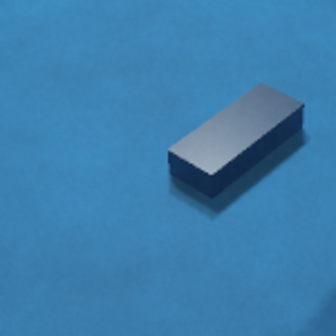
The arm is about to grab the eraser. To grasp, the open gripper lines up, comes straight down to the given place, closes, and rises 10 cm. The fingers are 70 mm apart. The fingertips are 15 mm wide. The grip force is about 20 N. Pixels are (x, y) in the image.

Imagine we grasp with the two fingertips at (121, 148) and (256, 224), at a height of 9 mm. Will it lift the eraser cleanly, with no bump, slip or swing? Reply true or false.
false
